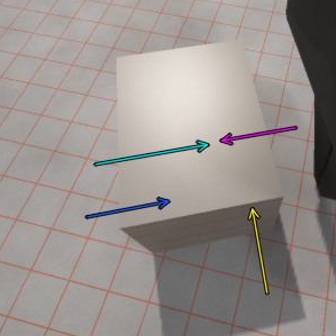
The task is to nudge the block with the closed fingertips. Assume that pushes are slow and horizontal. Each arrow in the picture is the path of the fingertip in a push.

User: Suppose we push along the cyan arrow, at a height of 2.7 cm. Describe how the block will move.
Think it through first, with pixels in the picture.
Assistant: The push goes from [95, 164] to [207, 144].
In the picture, it goes mostly right.
The center of mass is at [197, 146].
The push's line passes through the center of mass.
Pushing right, through the center of mass, slides it with almost no turn.
Answer: It slides along with almost no turn.
